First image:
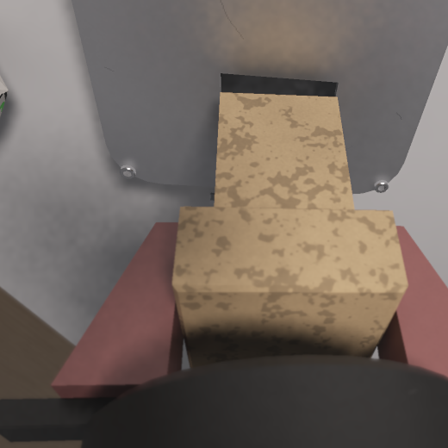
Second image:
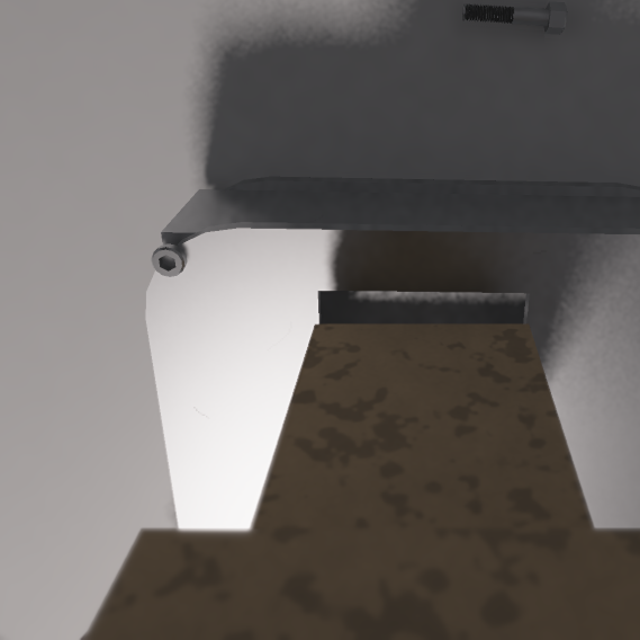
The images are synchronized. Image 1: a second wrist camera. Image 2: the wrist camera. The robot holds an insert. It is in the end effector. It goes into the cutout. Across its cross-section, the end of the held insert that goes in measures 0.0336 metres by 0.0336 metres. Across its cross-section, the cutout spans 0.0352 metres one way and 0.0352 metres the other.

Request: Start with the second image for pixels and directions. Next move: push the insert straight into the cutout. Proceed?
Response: No. Tilt the insert's rear end 3° away from the viewer, pivoting on its tip. Shift the insert 1.1 mm toward the viewer. Then push it straight in.
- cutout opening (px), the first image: (275, 126)
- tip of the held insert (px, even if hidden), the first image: (276, 137)
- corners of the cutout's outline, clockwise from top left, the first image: (220, 73), (338, 82), (320, 170), (221, 164)
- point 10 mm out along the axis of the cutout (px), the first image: (275, 146)
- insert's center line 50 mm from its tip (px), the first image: (281, 269)
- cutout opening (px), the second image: (421, 380)
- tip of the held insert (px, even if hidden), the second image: (421, 409)
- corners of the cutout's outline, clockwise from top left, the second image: (317, 290), (529, 293), (512, 459), (324, 458)
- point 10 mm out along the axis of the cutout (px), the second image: (422, 417)
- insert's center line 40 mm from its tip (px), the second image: (421, 627)
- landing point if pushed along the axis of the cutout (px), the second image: (421, 385)
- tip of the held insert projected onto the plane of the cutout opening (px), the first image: (275, 123)
